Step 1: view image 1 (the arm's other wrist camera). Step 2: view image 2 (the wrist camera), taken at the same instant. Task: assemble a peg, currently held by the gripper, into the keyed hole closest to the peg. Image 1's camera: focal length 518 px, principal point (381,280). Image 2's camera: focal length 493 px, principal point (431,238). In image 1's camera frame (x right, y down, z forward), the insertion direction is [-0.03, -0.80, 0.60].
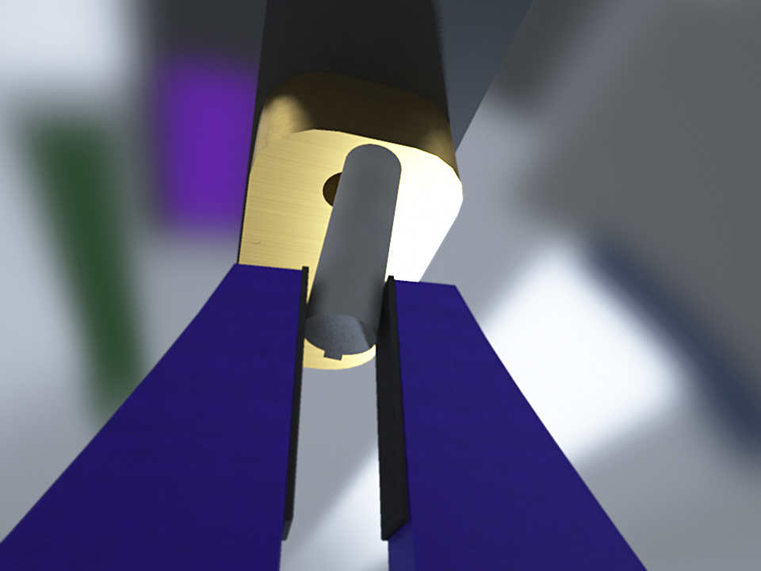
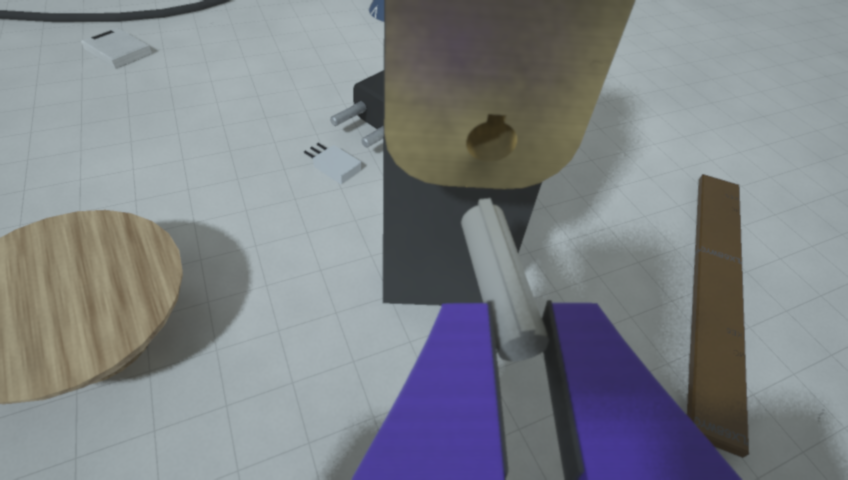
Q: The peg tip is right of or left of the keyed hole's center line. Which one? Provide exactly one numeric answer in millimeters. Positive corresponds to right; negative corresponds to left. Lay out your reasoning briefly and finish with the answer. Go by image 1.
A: Tip at (373,167), keyed hole at (350,192)
Gap along the axis ≈ 7.8 mm
Pushed straight in, it lands at (371,133)
Its miss has a component of 22.3 px right
Scale that way ≈ 6.27 px/mm
Offset = 22.3 / 6.27 = 3.6 mm
Answer: 3.6

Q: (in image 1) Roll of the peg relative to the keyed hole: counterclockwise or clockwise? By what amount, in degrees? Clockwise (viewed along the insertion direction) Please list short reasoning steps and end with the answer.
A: Across its tip, its midline runs from (344,160) to (401,174)
Matched to the keyed hole, that would run from (345,159) to (400,176)
So it's rolled about 5° counterclockwise
Answer: counterclockwise, 5°

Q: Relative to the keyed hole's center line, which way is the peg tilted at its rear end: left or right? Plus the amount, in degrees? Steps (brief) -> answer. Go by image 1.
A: Tip at (373,167)
20 mm back along its center line: (350,277)
If it were straight, that would be at (377,281)
The difference has a component of 26.7 px left
At about 8.49 px/mm, that's 26.7 / 8.49 = 3.1 mm
Its rear end leans asin(3.1 / 20) = 9° that way, so its tip points right
Answer: left, 9°

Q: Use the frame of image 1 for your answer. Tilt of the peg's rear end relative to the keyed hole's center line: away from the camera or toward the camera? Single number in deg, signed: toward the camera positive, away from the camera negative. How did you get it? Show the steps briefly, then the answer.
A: If it were straight, the peg would be seen about 41° from end-on
It's seen about 40° from end-on
Its rear end leans 41 - 40 = 1° toward the camera, so its tip points away from the camera
Answer: 1

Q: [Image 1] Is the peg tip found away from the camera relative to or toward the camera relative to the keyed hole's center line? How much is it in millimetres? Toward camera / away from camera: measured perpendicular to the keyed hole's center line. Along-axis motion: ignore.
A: toward, 12.1 mm
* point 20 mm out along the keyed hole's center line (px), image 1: (350,288)
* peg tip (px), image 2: (482,219)
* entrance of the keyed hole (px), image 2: (491,142)
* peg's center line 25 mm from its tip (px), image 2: (518,331)
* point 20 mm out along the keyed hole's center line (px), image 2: (502,221)
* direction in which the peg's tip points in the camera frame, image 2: [-0.16, -0.74, 0.65]
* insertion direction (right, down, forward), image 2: [0.00, -0.76, 0.65]
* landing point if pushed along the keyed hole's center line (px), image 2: (479,191)

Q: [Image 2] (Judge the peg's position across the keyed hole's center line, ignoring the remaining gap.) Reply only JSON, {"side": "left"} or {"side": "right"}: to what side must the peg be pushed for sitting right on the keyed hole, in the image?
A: {"side": "right"}

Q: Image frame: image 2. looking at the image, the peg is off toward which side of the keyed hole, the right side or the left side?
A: the left side
